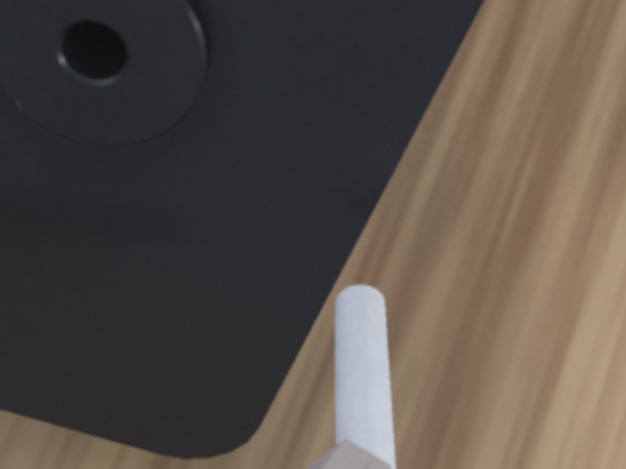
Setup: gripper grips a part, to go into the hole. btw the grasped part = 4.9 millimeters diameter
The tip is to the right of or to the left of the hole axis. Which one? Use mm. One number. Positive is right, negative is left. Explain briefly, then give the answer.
Tip at (359, 301), hole at (92, 53)
Gap along the axis ≈ 6.0 mm
Pushed straight in, it lands at (361, 262)
Its miss has a component of 305.9 px right
Scale that way ≈ 10.42 px/mm
Offset = 305.9 / 10.42 = 29.4 mm
Final answer: 29.4
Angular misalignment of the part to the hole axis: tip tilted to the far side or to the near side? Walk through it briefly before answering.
If it were straight, the part would be seen about 42° from end-on
It's seen about 40° from end-on
Its tail end leans 42 - 40 = 2° to the near side, so its tip points to the far side
Final answer: Far side
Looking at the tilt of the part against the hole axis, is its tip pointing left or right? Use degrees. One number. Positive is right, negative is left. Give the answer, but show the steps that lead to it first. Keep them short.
Tip at (359, 301)
10 mm back along its center line: (362, 372)
If it were straight, that would be at (356, 374)
The difference has a component of 4.6 px right
At about 10.88 px/mm, that's 4.6 / 10.88 = 0.4 mm
Its tail end leans asin(0.4 / 10) = 2° that way, so its tip points left
Final answer: -2
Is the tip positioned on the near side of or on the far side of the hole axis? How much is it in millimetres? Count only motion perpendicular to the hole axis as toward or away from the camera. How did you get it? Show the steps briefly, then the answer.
Tip at (359, 301), hole at (92, 53)
Gap along the axis ≈ 6.0 mm
Pushed straight in, it lands at (361, 262)
Its miss has a component of 144.7 px to the far side
Scale that way ≈ 8.47 px/mm
Offset = 144.7 / 8.47 = 17.1 mm
Final answer: Far side, 17.1 mm
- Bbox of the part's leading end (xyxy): [339, 285, 380, 316]
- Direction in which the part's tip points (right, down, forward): [-0.01, -0.58, 0.81]
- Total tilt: 3 deg
